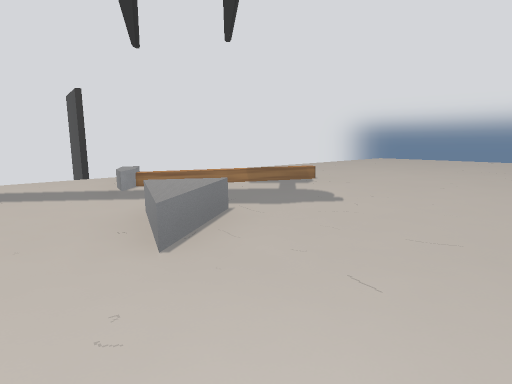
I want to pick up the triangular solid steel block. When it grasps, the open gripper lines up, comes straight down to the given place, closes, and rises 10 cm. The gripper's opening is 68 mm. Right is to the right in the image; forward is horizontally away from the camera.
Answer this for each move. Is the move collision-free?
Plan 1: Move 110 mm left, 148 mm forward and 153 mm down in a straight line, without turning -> No
